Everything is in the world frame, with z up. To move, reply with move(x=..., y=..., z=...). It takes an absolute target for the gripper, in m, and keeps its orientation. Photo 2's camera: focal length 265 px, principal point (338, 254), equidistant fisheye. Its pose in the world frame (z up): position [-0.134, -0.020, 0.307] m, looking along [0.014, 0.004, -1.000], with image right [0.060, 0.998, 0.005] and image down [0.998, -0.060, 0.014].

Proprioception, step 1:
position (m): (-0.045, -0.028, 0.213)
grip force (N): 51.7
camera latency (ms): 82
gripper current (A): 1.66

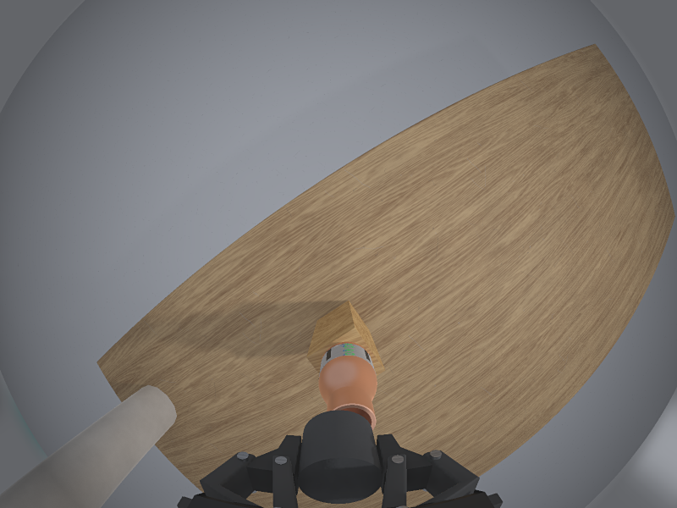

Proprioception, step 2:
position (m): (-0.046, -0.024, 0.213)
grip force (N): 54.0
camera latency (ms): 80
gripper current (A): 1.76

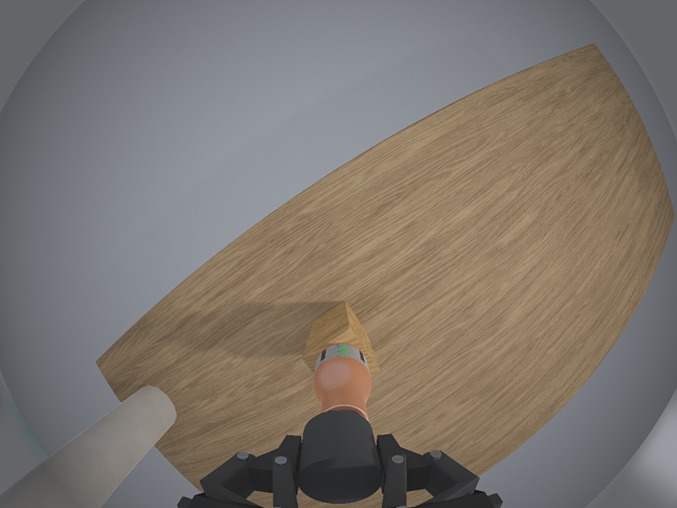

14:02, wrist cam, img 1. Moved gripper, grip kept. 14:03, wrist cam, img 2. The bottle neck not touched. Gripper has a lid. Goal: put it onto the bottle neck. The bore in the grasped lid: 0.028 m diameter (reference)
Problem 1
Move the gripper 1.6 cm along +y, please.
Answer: move(x=-0.046, y=-0.008, z=0.213)
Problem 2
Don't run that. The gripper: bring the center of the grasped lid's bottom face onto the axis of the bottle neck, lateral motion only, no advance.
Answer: move(x=-0.043, y=-0.021, z=0.213)
